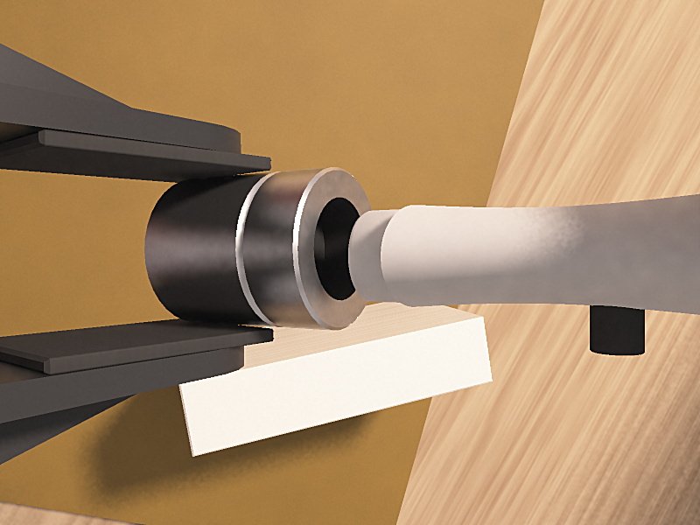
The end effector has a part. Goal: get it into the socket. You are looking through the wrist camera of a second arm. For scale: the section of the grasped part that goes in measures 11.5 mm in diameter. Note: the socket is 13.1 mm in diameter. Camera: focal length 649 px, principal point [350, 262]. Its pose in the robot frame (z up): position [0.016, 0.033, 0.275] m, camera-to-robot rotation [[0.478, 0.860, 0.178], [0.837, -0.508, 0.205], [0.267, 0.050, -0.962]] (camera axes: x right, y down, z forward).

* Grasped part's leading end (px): [369, 256]
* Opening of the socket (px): [341, 248]
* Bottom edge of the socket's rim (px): [342, 300]
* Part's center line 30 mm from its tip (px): [626, 254]
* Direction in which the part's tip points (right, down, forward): [-0.87, 0.00, 0.49]
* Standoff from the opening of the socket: 3 mm

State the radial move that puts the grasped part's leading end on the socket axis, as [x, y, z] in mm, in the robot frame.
[-1.4, -0.4, 0.9]

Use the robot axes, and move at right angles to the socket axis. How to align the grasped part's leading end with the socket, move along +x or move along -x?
-x

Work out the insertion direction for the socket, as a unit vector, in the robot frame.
[-0.33, -0.63, -0.71]

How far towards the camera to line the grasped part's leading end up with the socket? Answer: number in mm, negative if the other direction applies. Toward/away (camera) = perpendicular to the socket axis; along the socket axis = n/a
+1

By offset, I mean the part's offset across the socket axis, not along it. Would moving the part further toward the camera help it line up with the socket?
Yes

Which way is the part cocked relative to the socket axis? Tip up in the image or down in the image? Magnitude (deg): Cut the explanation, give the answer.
0°
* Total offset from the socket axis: 2 mm
